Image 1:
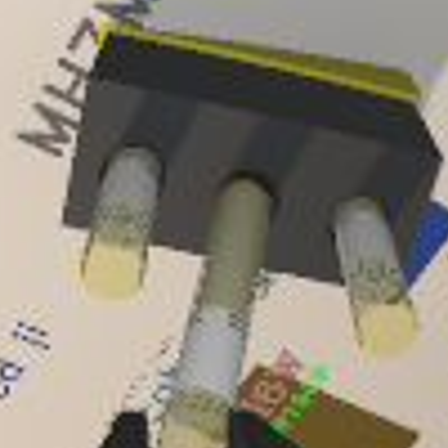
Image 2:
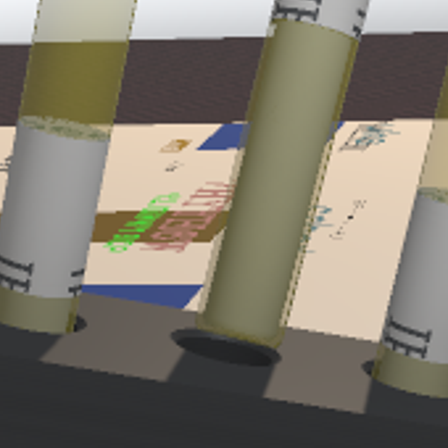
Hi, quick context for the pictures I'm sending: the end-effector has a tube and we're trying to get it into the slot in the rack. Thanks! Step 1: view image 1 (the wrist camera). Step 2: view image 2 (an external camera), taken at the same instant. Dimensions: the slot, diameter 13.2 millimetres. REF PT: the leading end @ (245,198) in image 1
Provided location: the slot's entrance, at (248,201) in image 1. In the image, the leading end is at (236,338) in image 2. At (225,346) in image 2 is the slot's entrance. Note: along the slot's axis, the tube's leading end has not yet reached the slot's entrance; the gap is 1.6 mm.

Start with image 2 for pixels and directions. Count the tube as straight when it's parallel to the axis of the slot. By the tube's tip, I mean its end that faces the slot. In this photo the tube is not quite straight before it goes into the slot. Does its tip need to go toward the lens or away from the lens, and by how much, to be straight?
Away from the lens, 16°
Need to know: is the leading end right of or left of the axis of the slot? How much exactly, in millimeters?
Right, 1.2 mm
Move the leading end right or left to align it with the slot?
Left
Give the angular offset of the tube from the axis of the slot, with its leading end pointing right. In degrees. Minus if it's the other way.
-2
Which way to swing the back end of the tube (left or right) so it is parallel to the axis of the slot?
Left
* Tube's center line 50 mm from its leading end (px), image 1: (210,363)
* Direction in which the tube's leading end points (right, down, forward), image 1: [0.24, -0.66, 0.71]
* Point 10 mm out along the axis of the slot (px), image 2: (241,274)
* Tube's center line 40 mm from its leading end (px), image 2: (312,38)
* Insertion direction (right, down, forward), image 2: [-0.19, 0.92, 0.34]
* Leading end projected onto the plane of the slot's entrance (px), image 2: (234,350)
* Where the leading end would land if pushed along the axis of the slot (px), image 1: (245,195)
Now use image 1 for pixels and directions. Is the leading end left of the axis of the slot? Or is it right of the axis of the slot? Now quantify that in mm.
Left, 0.7 mm
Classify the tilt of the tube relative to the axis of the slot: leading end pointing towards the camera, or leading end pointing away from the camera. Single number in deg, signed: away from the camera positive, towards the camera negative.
-13
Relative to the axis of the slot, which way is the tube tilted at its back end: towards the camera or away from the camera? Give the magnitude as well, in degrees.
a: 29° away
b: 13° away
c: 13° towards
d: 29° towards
b
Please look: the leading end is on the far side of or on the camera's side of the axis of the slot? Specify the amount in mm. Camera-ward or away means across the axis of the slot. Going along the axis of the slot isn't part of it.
Camera's side, 1.3 mm
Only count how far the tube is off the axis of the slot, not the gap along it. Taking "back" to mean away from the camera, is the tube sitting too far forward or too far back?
too far forward
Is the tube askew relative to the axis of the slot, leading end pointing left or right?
Right
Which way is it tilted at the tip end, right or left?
right
